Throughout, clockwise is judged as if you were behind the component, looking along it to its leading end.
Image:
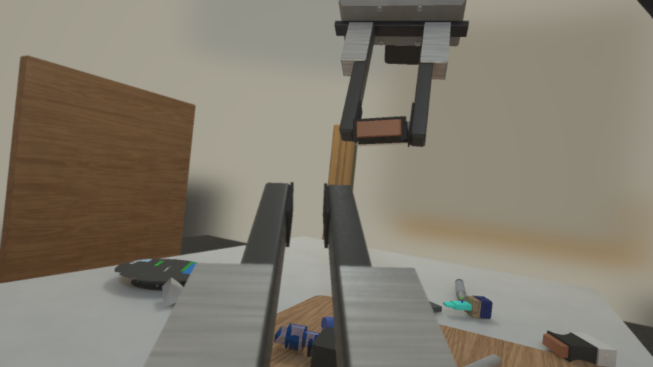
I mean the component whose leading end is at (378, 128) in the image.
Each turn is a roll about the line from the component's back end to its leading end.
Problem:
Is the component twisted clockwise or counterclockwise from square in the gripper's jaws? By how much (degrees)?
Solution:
7° clockwise
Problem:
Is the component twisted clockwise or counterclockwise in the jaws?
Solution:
Clockwise
